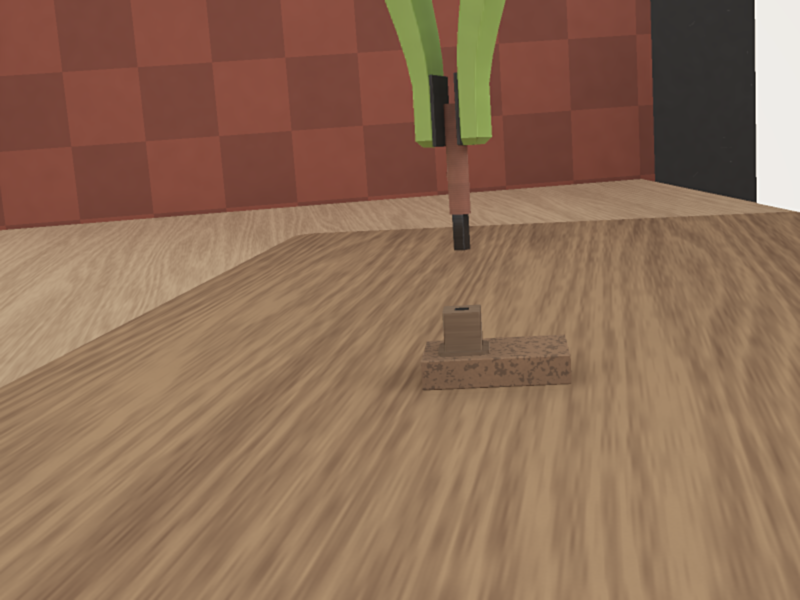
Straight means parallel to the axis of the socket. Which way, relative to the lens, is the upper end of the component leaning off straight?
Away from the lens

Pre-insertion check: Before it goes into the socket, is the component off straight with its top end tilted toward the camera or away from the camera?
Its top end is tilted 4° away from the camera.

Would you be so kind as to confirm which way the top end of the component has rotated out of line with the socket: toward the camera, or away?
Away

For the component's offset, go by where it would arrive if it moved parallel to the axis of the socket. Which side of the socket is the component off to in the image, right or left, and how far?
Right, 1.2 mm

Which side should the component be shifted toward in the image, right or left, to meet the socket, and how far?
Left, 1.2 mm

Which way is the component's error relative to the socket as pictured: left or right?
Right
